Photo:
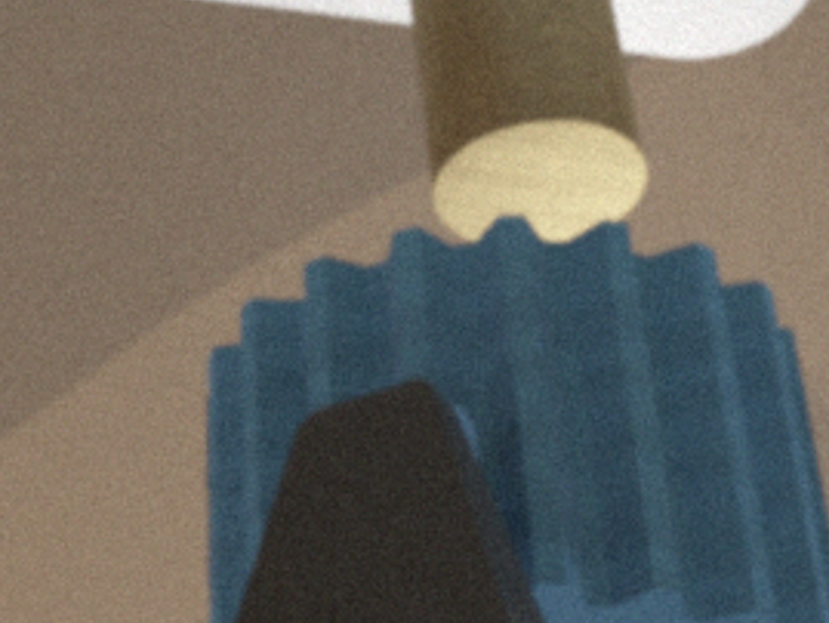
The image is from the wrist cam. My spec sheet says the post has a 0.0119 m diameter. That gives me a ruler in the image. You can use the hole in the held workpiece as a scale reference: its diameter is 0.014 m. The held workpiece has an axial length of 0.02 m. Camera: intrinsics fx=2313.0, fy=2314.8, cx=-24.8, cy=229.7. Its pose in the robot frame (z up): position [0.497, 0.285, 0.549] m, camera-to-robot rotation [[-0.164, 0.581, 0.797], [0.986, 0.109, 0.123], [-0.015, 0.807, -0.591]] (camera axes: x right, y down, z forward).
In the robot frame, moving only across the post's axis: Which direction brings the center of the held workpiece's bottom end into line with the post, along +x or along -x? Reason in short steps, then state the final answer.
Move right ≈ 4.0 mm, along [-0.42, 0.91, 0.00]
Move farther from the camera ≈ -1.5 mm, along [0.91, 0.42, 0.00]
x: 4.0 × -0.42 + -1.5 × 0.91 = -3.0 mm
Answer: -x
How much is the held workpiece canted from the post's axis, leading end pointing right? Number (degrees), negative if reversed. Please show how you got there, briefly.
Leading end at (494, 381)
10 mm back along its center line: (510, 545)
If it were straight, that would be at (516, 543)
The difference has a component of 6.3 px left
At about 19.54 px/mm, that's 6.3 / 19.54 = 0.3 mm
Its back end leans asin(0.3 / 10) = 2° that way, so its leading end points right
Answer: 2
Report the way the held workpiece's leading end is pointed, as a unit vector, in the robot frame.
[-0.03, 0.02, -1.00]
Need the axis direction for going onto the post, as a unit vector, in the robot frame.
[0.00, 0.00, -1.00]
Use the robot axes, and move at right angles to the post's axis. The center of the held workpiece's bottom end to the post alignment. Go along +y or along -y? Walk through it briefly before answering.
Move right ≈ 4.0 mm, along [-0.42, 0.91, 0.00]
Move farther from the camera ≈ -1.5 mm, along [0.91, 0.42, 0.00]
y: 4.0 × 0.91 + -1.5 × 0.42 = 3.0 mm
Answer: +y
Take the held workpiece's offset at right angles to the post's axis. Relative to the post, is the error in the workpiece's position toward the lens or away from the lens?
Away from the lens
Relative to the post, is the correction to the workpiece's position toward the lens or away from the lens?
Toward the lens
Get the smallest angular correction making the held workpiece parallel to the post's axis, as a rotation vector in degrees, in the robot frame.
[-1, -1, 0]
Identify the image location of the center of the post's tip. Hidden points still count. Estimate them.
(539, 186)
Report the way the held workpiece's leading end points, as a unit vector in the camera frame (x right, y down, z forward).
[0.04, -0.82, 0.57]
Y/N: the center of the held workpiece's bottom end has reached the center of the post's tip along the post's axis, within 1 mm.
No
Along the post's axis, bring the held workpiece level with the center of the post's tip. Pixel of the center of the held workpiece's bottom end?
(470, 212)
